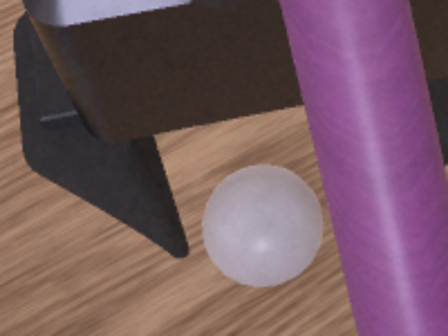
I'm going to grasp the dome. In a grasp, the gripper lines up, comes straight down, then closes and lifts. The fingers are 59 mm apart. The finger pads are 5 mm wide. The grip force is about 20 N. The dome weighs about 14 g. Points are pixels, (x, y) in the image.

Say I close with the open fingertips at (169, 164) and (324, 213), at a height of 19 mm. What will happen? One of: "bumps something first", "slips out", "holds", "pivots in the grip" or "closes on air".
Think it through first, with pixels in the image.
Way in: clear.
The fingers overlap it by 3 mm from their tips.
They meet a corner or a slope.
That's too steep for friction to hold.
Answer: slips out
